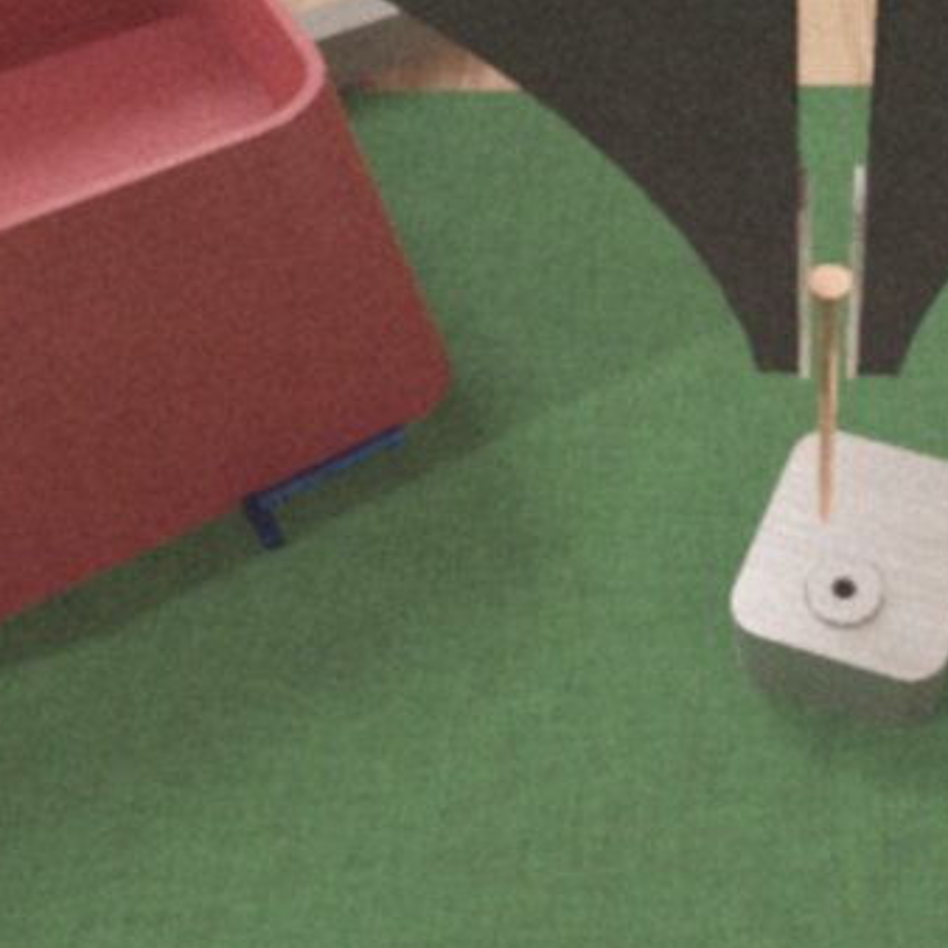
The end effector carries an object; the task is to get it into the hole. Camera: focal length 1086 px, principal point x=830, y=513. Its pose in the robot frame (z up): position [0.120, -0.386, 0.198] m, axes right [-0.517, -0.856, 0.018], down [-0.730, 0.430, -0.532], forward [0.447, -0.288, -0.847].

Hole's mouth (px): x=844, y=587
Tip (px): x=824, y=524
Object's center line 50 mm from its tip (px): x=829, y=323
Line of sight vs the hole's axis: 28.3°
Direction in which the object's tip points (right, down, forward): [-0.02, 0.53, 0.85]
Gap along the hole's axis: 15.2 mm
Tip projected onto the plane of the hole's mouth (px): x=823, y=568
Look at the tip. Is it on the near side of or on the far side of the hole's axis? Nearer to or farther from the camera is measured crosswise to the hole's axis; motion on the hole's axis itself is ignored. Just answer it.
Far side
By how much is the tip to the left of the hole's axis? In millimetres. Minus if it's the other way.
4.0
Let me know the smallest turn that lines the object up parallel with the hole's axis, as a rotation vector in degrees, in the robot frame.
[0, 0, 0]
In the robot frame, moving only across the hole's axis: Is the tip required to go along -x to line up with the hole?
Yes
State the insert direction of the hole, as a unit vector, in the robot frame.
[0.00, 0.00, -1.00]
